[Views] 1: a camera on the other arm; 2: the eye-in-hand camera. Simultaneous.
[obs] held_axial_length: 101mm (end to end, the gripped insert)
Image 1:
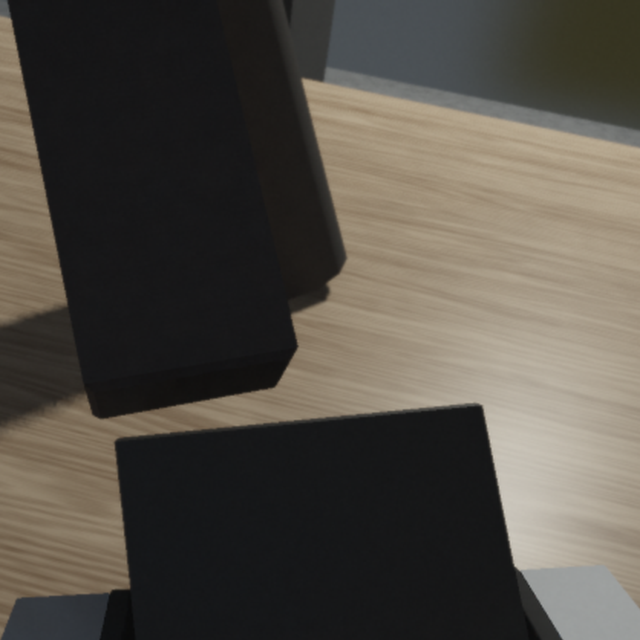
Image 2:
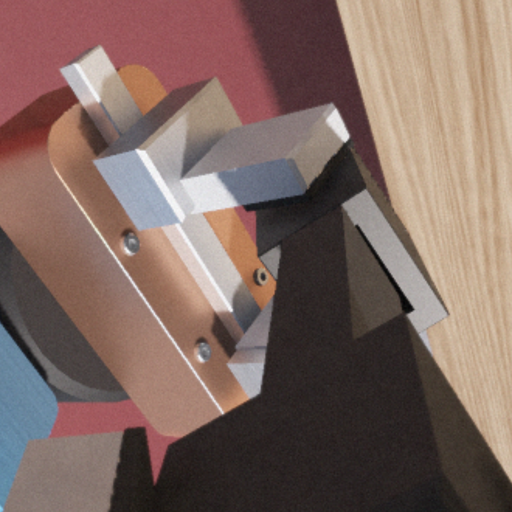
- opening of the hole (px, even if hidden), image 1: x=282, y=450
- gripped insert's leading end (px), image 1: x=192, y=390
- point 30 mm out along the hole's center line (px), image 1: x=242, y=178
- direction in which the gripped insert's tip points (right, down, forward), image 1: [0.22, 0.97, -0.14]
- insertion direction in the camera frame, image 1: [0.15, 0.97, -0.19]
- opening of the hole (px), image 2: x=356, y=287
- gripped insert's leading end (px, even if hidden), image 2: x=341, y=267
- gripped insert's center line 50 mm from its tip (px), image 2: x=349, y=392
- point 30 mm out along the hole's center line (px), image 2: x=377, y=359
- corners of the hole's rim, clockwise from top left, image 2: x=295, y=263, x=357, y=223, x=415, y=309, x=355, y=346
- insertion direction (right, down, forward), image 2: [-0.10, -0.42, 0.90]
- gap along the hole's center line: 7.3 mm
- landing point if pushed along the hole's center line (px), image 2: x=337, y=253
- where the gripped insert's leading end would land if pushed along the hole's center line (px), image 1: x=201, y=460

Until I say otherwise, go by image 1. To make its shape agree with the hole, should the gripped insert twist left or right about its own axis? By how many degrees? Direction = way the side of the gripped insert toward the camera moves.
right, 1°

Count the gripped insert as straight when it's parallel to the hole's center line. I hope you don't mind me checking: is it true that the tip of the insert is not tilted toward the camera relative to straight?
Yes

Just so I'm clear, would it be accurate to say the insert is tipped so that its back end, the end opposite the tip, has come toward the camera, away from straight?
Yes

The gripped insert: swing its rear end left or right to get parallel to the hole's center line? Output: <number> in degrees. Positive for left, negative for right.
-5

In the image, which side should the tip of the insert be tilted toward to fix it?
Left
